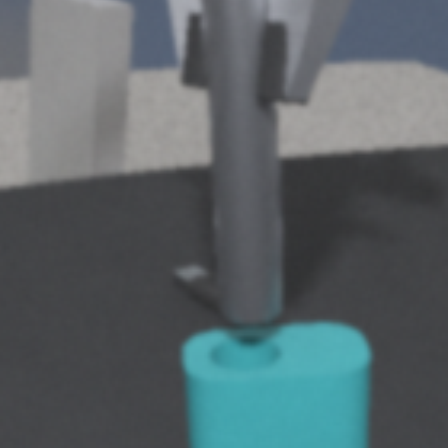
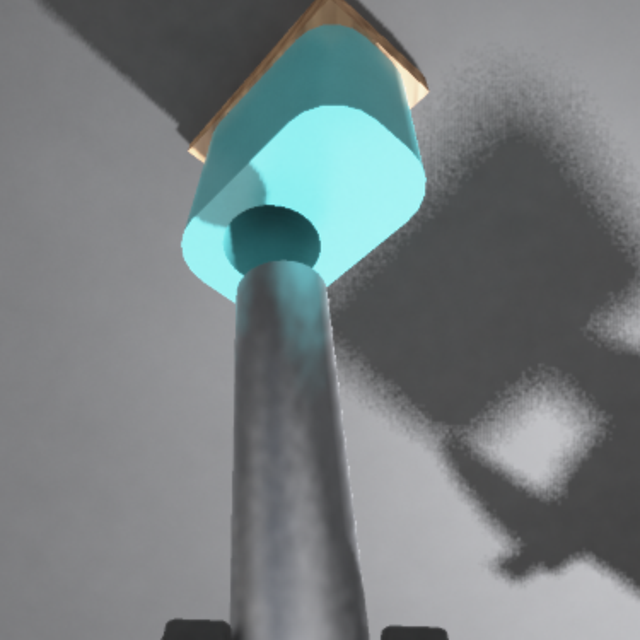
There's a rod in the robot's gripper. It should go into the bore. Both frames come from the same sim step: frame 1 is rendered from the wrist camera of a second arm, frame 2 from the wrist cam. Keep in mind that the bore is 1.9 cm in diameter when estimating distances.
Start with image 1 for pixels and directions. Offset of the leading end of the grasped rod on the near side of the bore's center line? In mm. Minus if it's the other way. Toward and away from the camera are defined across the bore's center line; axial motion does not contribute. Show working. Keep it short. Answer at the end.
Image 1: tip at x=251, y=311, bore at x=245, y=353
Image 2: tip at x=281, y=289, bore at x=271, y=246
Let g be the gap along the axis, d the offset away from image 1's camera, and s the offset to the right in image 1
s ≈ 1.9 mm
In image 1 it looks 10.8 mm out along the axis: 0.89 g + 0.45 d = 10.8
In image 2 it looks 7.4 mm out along the axis: 0.6 g - 0.52 d - 0.61 s = 7.4
Solving: g = 12.9 mm, d = -1.6 mm
Answer: 1.6
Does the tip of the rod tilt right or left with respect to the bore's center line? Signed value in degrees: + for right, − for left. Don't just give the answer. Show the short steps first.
Tip at x=251, y=311
50 mm back along its center line: x=243, y=128
If it were straight, that would be at x=241, y=120
The difference has a component of 1.4 px right
At about 4.25 px/mm, that's 1.4 / 4.25 = 0.3 mm
Its tail end leans asin(0.3 / 50) = 0° that way
Answer: 0
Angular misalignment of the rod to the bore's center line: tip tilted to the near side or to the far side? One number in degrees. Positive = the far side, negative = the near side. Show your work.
If it were straight, the rod would be seen about 65° from end-on
It's seen about 58° from end-on
Its tail end leans 65 - 58 = 7° to the near side, so its tip points to the far side
Answer: 7
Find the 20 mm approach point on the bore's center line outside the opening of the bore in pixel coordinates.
x=242, y=283
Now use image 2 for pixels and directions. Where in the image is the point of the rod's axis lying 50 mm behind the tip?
x=296, y=575
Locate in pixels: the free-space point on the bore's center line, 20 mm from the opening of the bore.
x=264, y=315
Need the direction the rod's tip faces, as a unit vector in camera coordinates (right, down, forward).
[-0.05, -0.64, 0.77]
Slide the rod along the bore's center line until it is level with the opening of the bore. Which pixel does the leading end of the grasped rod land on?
x=284, y=245
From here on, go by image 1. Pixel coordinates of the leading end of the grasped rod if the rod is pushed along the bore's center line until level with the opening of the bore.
x=252, y=356
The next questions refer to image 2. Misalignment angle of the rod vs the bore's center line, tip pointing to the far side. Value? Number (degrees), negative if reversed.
-4
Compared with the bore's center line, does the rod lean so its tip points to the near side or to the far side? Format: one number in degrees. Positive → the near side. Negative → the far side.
4
